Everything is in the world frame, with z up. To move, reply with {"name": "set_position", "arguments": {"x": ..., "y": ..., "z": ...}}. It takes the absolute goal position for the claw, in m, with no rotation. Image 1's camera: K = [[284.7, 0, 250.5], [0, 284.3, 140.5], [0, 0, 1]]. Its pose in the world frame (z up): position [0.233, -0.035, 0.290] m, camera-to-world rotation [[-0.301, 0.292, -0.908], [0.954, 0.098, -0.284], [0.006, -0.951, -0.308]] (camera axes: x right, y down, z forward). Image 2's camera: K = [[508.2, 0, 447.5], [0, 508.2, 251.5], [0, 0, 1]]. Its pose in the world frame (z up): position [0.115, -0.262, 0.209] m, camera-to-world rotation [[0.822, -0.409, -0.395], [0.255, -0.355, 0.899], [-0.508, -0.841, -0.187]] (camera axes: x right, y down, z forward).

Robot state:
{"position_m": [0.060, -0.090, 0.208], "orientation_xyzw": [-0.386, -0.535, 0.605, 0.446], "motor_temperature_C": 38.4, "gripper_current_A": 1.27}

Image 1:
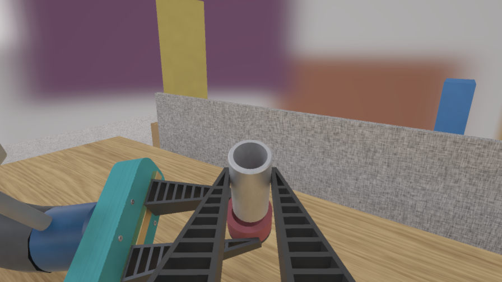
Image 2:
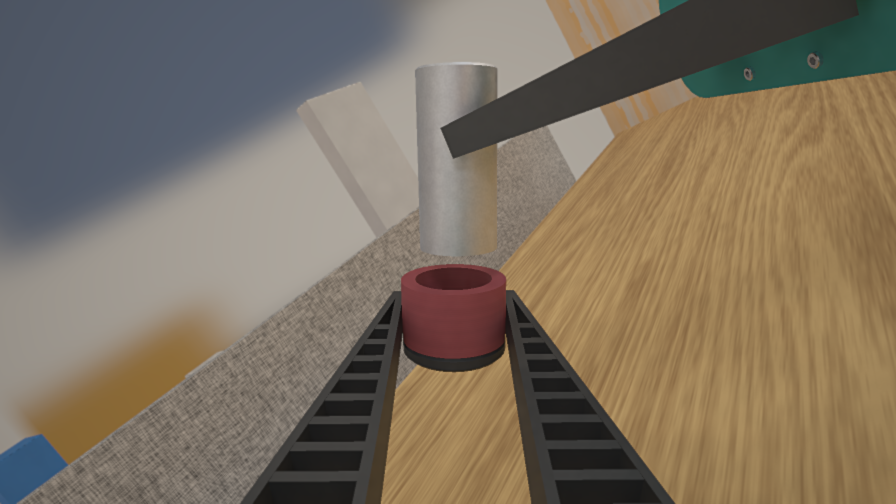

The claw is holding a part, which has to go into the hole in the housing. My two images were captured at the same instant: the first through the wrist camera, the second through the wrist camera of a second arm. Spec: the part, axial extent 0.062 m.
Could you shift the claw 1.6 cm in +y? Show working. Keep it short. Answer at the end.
Now at [0.060, -0.090, 0.208]
Move by [0.000, 0.016, 0.000]
x: 0.060 + 0.000 = 0.060
y: -0.090 + 0.016 = -0.074
z: 0.208 + 0.000 = 0.208
So: {"name": "set_position", "arguments": {"x": 0.060, "y": -0.074, "z": 0.208}}
